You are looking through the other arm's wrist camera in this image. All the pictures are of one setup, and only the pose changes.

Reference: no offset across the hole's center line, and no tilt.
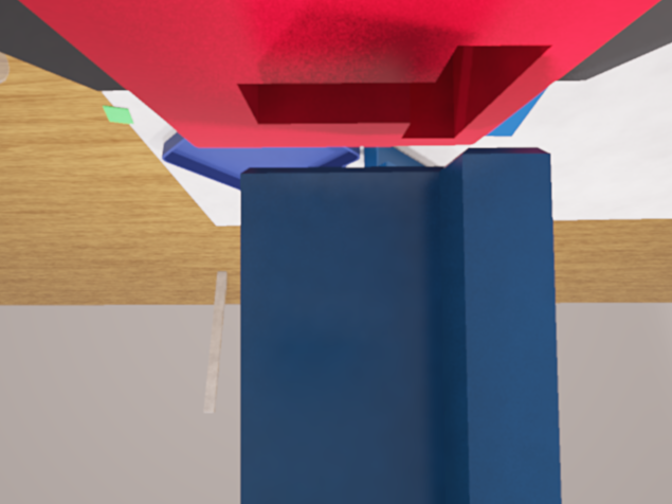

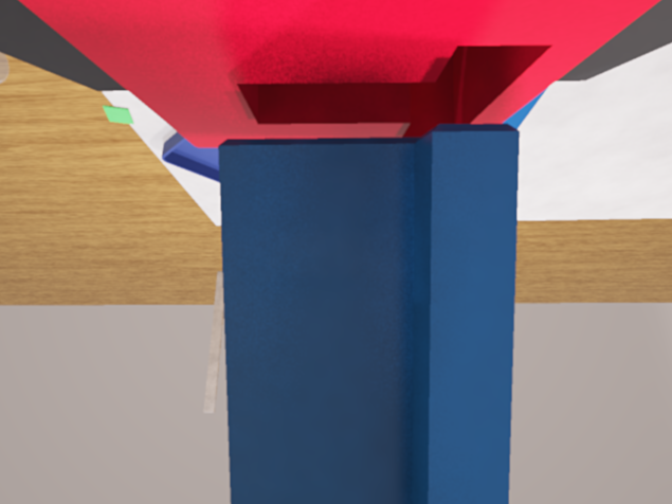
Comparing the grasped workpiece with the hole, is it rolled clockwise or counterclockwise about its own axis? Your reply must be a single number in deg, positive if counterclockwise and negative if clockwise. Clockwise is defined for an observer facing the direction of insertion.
0
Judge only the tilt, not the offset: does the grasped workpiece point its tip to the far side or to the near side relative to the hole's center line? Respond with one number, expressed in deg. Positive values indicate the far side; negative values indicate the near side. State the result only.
-8
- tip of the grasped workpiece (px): [349, 144]

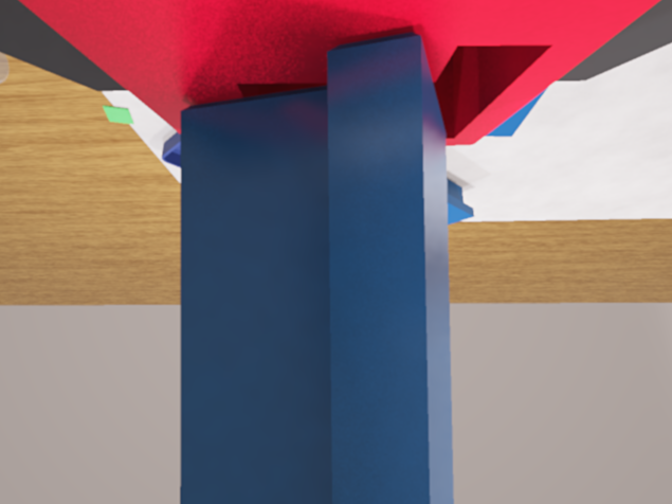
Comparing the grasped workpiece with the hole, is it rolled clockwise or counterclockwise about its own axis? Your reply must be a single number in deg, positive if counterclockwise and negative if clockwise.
19
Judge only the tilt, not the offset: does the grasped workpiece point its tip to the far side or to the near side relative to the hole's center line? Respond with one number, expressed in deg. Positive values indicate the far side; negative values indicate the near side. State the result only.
0
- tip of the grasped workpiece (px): [315, 107]

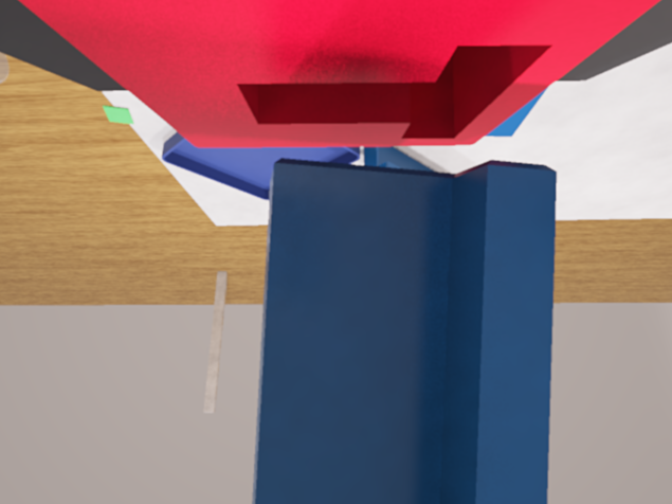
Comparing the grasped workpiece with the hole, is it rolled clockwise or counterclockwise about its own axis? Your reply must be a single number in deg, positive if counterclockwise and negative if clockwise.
-10
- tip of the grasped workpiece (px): [382, 176]

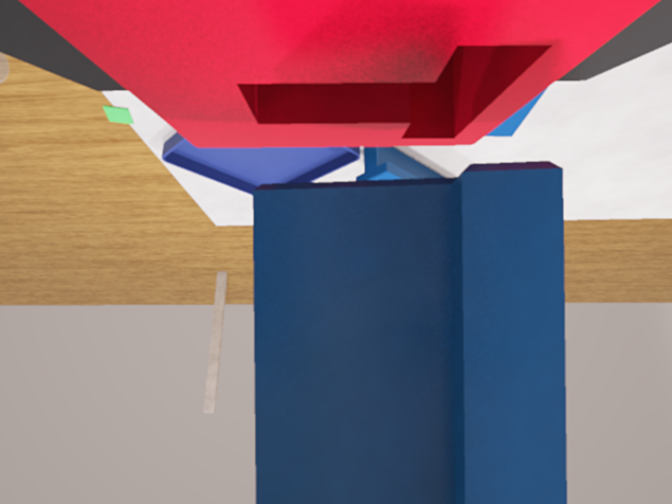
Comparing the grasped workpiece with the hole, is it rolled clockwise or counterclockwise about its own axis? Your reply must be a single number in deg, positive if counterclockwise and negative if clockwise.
10
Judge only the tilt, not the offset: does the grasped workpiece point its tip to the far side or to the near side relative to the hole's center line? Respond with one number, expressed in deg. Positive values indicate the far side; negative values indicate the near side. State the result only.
-2
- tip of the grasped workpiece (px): [387, 186]

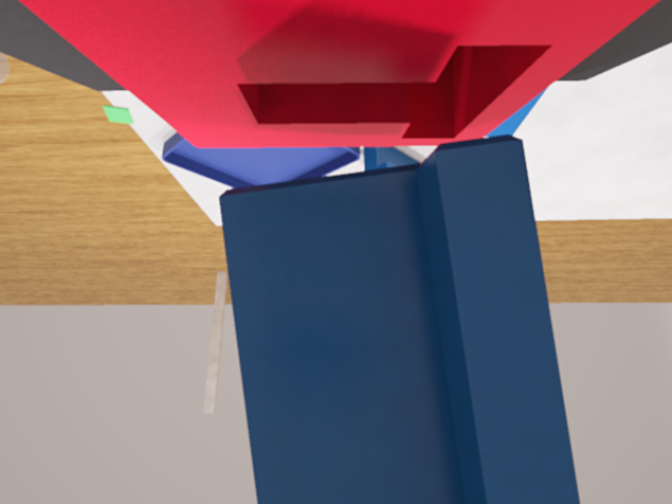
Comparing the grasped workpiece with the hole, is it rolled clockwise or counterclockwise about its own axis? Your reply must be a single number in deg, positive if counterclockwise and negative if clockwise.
0
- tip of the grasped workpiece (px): [350, 181]

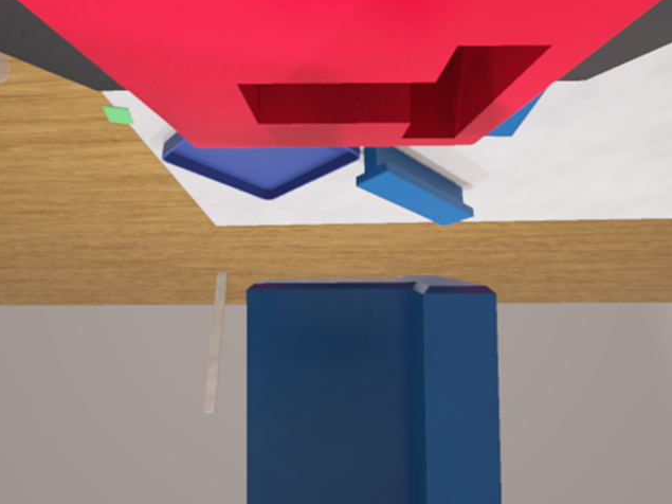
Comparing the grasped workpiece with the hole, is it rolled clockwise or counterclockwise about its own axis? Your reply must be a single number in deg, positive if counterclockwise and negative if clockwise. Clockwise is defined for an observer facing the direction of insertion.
2
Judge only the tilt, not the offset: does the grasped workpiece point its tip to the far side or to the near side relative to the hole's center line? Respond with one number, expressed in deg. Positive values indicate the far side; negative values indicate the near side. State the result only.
0
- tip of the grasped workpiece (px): [357, 279]

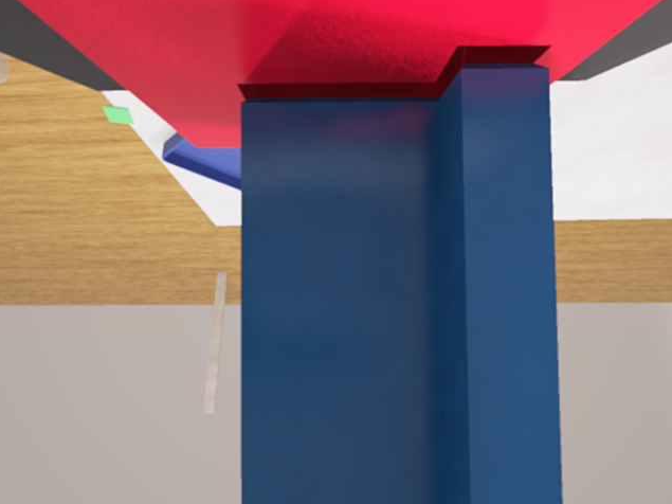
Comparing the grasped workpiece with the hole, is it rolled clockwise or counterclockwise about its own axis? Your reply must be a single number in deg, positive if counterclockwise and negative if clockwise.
0
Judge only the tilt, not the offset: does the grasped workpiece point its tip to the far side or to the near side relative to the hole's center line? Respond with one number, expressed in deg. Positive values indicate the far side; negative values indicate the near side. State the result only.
0
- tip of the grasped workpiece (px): [370, 115]
